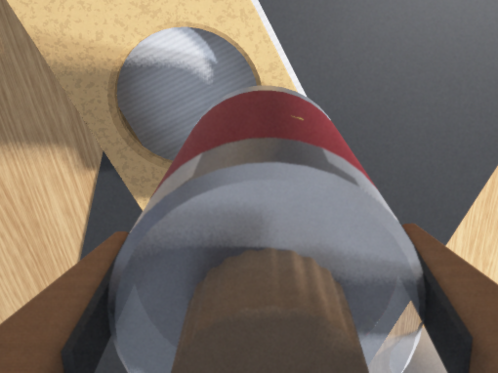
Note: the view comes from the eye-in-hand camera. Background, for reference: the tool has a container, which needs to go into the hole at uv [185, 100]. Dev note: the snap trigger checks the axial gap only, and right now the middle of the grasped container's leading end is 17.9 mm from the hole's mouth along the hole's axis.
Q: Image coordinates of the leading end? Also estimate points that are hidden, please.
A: [264, 159]
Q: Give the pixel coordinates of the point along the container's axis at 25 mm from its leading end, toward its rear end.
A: [265, 192]
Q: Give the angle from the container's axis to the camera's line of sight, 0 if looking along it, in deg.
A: 22.1
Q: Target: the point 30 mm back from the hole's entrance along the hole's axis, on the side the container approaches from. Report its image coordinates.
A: [166, 124]
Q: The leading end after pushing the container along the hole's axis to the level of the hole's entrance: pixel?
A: [264, 141]
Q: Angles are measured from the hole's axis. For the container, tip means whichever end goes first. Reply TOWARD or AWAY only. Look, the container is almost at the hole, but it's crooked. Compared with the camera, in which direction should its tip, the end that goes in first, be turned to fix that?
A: TOWARD
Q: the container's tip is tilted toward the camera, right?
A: no
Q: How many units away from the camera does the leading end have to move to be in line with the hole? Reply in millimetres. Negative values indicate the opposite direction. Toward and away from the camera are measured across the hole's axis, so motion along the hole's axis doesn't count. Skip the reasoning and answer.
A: -7.3
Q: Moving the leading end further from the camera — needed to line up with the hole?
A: No
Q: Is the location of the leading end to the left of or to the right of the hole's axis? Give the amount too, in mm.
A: 35.0 mm right
